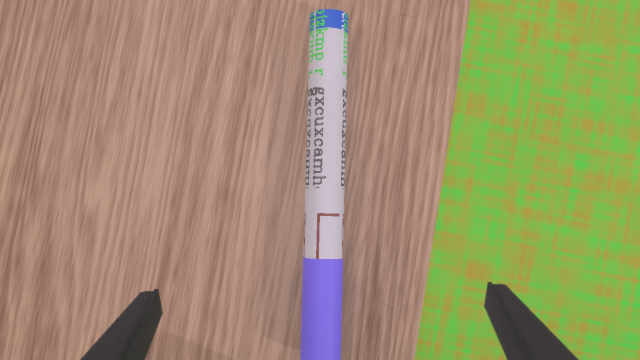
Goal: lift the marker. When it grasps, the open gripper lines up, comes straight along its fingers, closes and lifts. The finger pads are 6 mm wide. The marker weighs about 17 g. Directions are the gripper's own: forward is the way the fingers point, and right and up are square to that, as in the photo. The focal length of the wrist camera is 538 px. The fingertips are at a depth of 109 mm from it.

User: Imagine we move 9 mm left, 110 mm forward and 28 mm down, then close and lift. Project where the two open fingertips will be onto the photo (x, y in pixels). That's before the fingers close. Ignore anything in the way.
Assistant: [217, 183] and [378, 180]

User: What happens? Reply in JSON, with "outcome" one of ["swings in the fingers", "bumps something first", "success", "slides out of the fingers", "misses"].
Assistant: {"outcome": "success"}
